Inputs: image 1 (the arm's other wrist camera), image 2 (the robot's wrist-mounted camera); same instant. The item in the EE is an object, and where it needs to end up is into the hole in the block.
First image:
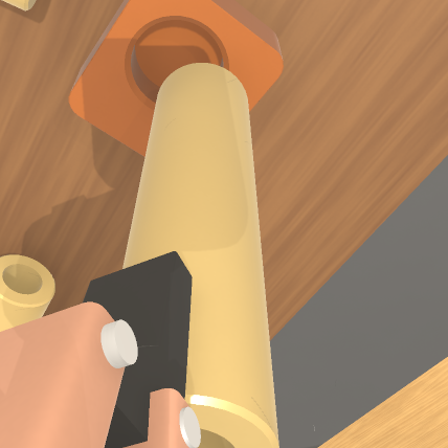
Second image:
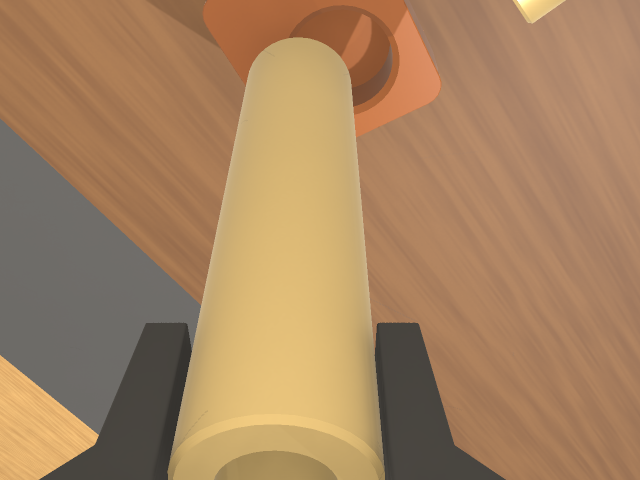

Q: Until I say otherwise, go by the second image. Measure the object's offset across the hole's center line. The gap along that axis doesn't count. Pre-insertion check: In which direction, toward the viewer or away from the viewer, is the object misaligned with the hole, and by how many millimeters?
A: Away from the viewer, 4 mm

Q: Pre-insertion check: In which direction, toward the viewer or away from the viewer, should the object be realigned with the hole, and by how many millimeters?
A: Toward the viewer, 4 mm

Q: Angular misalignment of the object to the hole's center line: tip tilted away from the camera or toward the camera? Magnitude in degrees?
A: 0°

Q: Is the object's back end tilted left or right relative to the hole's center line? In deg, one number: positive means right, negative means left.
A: 2

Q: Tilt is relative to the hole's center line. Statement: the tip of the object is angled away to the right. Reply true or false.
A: false
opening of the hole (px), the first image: [177, 68]
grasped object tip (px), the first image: [202, 107]
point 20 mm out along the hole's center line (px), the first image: [173, 96]
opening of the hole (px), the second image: [341, 63]
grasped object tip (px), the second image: [299, 88]
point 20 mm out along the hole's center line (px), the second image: [340, 94]
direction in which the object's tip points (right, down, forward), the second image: [0.00, -0.61, 0.80]
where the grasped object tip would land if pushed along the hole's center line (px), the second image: [300, 75]
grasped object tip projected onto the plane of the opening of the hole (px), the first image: [202, 95]

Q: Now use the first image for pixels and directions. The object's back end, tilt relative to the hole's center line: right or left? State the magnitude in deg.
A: 1° left

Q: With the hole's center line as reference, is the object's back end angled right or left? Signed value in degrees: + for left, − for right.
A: 1

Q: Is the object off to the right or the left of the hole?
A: It's off to the right.

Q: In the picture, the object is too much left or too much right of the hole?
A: Too much right
